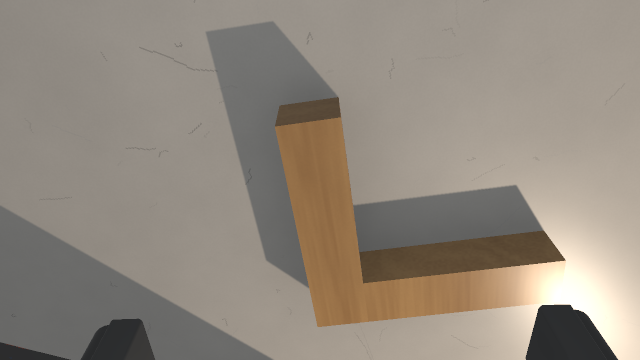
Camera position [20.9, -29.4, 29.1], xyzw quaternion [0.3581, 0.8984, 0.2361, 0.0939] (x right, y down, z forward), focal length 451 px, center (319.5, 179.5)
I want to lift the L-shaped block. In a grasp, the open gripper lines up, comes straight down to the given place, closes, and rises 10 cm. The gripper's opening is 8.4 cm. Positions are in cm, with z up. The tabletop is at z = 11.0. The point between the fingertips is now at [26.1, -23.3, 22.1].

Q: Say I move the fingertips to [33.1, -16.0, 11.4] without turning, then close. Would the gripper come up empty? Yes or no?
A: Yes
